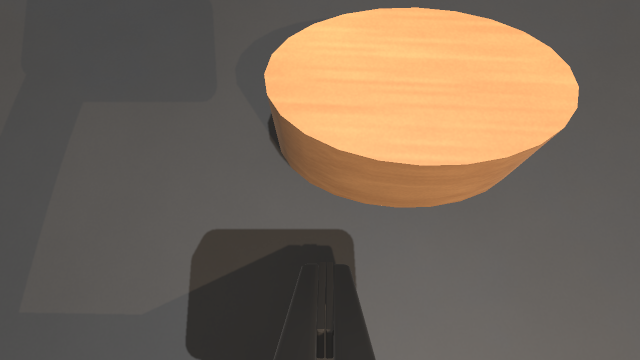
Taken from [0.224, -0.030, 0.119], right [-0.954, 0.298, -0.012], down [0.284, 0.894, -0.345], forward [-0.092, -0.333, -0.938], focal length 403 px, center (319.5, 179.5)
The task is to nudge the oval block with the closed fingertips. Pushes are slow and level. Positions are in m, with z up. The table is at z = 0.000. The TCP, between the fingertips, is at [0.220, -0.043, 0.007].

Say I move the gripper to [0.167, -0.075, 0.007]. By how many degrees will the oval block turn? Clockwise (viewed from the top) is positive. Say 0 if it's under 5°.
-37

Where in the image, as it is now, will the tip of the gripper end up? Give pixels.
[458, 121]

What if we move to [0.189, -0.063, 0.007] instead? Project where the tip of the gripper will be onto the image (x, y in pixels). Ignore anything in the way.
[405, 175]
